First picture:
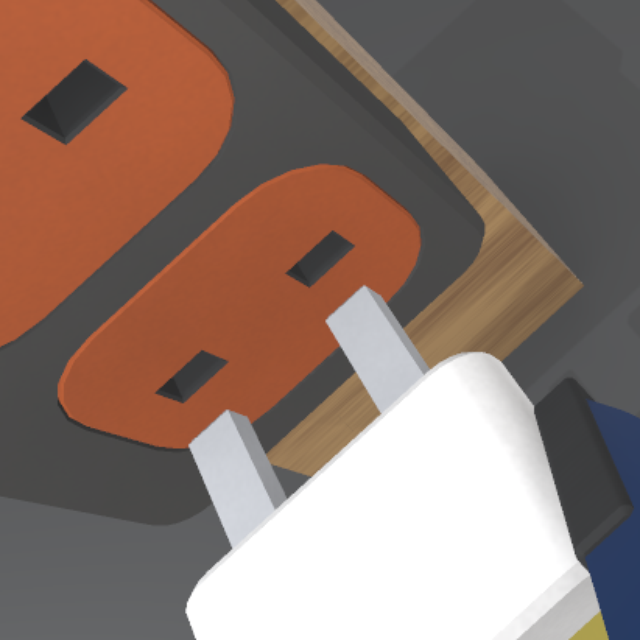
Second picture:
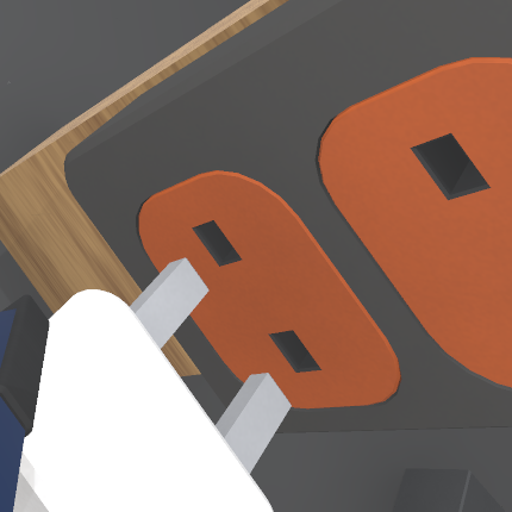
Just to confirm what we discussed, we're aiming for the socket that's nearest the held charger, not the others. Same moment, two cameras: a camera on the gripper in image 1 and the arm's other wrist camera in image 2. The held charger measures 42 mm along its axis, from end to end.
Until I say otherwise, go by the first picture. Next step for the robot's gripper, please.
It's lined up and straight, so guide it straight in.
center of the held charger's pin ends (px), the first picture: (284, 366)
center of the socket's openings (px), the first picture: (256, 318)
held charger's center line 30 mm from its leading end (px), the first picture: (405, 590)
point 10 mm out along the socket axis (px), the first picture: (289, 378)
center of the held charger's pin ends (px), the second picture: (231, 331)
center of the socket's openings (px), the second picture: (255, 297)
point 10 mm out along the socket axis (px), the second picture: (225, 338)
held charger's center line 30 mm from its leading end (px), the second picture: (118, 480)
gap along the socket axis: 8.2 mm
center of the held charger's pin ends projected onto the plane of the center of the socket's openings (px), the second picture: (256, 298)
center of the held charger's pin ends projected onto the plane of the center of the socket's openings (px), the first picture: (257, 317)
